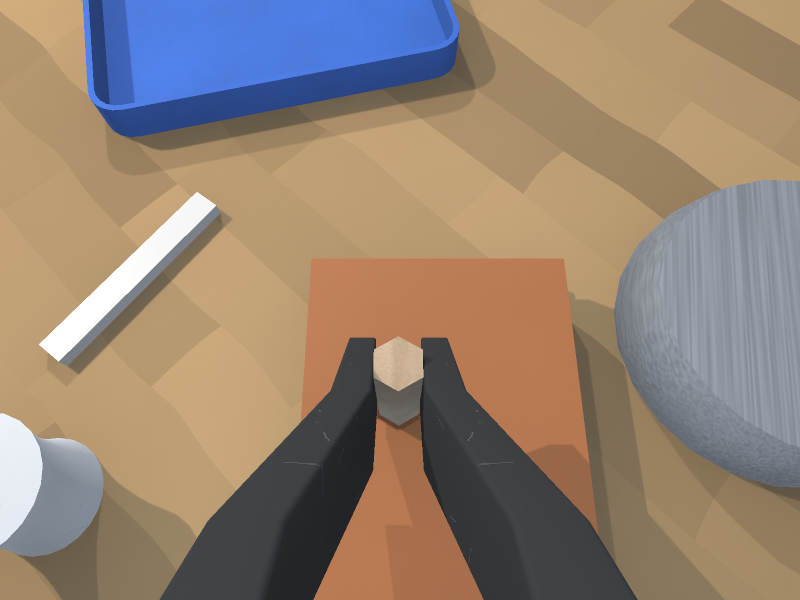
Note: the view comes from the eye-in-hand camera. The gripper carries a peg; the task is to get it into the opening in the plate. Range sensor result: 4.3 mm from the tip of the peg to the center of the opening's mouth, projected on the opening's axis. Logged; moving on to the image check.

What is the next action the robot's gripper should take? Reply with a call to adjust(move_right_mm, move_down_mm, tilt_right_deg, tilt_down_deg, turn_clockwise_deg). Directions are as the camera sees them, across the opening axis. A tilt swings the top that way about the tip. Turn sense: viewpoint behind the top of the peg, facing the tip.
adjust(-0.1, 0.0, 0, 0, 0)
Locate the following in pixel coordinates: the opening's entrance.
(398, 406)
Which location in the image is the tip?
(398, 403)
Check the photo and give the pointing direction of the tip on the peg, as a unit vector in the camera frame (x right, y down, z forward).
[0.00, 0.38, 0.92]
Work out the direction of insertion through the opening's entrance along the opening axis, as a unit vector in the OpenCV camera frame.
[0.00, 0.38, 0.92]
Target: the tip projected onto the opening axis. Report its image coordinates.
(398, 403)
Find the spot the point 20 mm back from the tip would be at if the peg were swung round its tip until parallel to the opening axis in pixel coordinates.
(398, 387)
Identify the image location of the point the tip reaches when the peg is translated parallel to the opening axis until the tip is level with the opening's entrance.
(398, 406)
